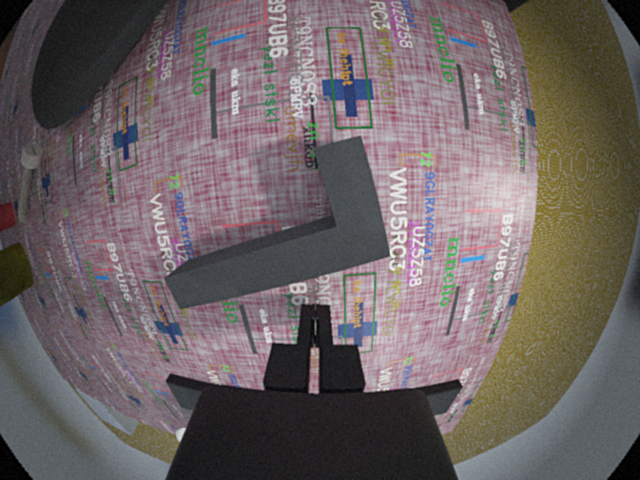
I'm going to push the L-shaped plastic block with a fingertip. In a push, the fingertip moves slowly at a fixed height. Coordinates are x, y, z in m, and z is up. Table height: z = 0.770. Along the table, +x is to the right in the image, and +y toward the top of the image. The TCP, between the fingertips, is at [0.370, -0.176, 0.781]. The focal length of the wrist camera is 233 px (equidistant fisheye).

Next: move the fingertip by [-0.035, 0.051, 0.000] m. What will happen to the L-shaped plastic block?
It slides, and turns clockwise by about 25° (seen from above).
